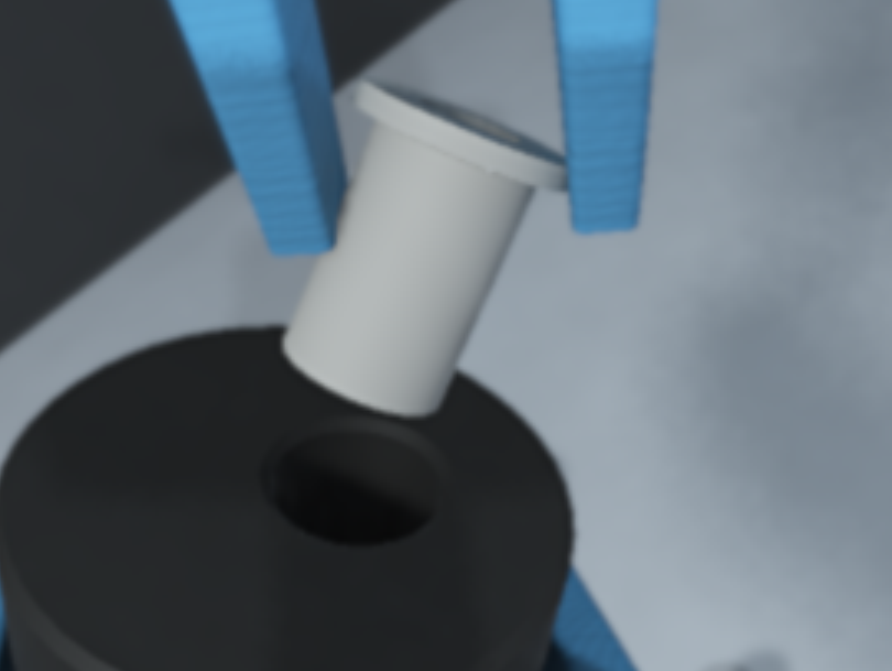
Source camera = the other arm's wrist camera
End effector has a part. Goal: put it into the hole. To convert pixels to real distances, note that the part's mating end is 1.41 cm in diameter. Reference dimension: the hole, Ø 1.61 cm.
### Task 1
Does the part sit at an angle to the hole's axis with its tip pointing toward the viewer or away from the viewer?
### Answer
toward
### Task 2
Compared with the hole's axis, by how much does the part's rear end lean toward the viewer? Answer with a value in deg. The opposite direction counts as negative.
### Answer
-17
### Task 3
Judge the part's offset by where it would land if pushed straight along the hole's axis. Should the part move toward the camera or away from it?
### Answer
away
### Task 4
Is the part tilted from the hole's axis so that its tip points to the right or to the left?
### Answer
left
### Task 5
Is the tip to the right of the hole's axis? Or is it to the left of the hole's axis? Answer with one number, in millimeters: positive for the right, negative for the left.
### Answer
-0.5
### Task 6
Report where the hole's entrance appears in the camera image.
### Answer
(357, 477)
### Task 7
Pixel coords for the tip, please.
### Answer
(361, 371)
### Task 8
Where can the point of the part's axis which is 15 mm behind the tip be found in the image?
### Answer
(432, 209)
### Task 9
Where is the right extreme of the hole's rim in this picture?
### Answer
(443, 484)
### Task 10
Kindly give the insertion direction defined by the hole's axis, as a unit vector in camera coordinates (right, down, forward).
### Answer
[0.00, 0.89, 0.46]
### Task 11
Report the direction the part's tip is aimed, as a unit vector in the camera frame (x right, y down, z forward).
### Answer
[-0.35, 0.91, 0.21]
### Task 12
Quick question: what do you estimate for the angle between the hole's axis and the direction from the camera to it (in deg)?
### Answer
48
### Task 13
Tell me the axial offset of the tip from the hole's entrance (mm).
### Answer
13.9
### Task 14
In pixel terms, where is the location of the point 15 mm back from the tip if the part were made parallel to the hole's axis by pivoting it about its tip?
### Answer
(374, 215)
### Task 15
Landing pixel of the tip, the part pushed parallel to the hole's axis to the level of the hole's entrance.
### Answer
(350, 492)
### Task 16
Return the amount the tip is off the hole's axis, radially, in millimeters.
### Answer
2.2
